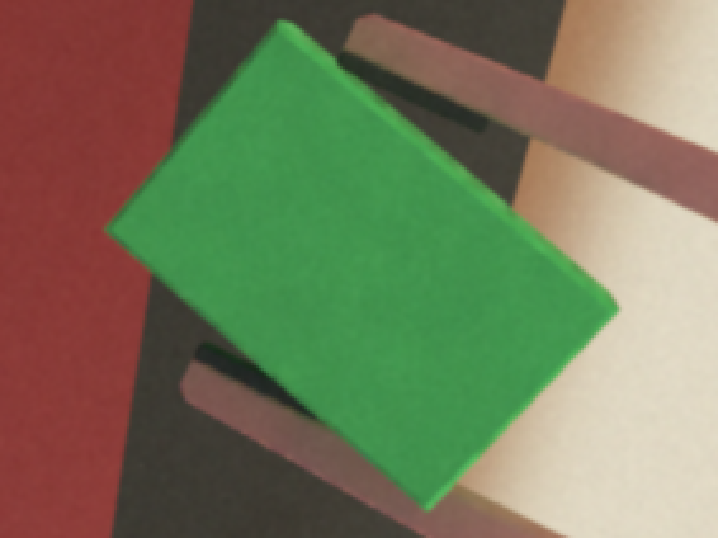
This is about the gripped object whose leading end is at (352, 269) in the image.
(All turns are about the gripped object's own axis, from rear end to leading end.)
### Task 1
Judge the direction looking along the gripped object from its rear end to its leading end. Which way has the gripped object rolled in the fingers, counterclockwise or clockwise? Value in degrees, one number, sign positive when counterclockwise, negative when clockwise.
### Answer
15
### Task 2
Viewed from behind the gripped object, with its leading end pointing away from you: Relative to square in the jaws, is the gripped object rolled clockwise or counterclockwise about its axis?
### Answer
Counterclockwise
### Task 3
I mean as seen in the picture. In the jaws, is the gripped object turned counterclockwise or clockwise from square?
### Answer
Clockwise
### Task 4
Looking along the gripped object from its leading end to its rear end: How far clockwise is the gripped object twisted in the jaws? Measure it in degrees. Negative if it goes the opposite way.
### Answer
15
